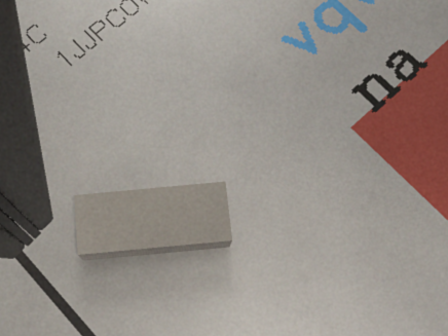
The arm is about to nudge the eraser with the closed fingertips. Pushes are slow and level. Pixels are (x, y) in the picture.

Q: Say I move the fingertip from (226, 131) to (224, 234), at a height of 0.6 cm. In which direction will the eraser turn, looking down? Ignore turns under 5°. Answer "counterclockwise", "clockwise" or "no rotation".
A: clockwise
